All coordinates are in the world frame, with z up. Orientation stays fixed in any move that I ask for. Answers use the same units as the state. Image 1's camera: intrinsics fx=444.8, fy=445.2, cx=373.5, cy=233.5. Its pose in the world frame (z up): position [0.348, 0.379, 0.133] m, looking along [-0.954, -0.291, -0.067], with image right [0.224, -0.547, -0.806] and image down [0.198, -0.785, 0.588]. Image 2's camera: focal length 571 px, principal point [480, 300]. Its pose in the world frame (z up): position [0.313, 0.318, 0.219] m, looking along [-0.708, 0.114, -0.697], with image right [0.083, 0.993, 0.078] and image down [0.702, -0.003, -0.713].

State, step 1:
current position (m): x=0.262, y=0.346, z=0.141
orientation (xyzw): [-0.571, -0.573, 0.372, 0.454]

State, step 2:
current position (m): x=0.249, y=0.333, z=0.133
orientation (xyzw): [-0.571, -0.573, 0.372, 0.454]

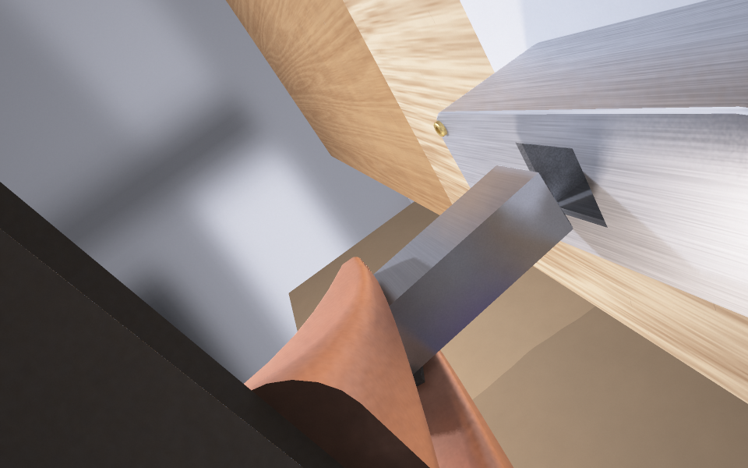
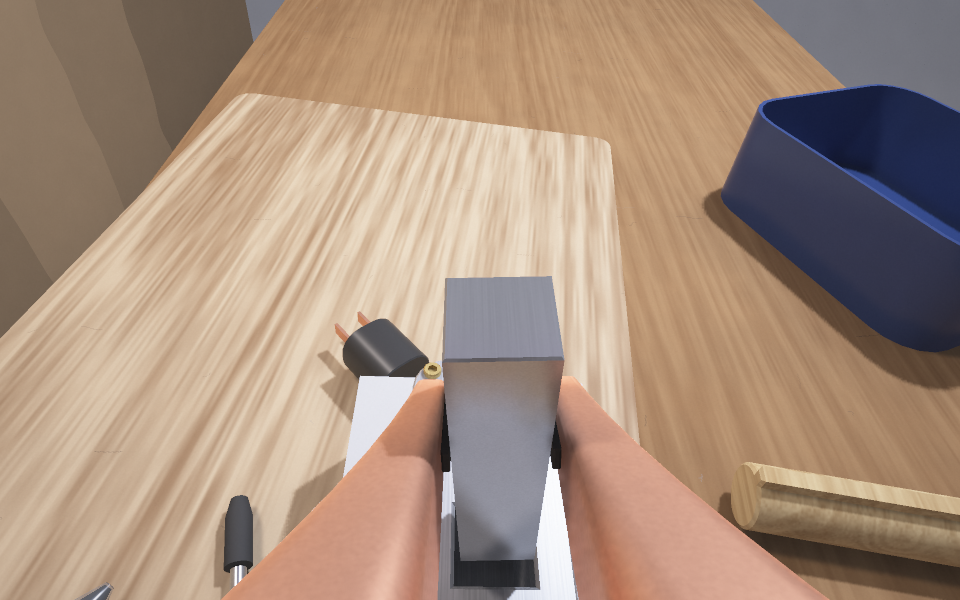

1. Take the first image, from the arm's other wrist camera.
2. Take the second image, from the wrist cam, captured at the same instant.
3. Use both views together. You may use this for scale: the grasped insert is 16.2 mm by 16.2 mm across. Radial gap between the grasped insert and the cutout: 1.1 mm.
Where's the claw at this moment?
x=0.249, y=0.333, z=0.133
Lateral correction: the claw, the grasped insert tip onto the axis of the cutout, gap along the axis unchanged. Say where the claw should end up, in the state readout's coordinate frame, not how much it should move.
x=0.251, y=0.333, z=0.133
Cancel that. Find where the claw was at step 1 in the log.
x=0.262, y=0.346, z=0.141
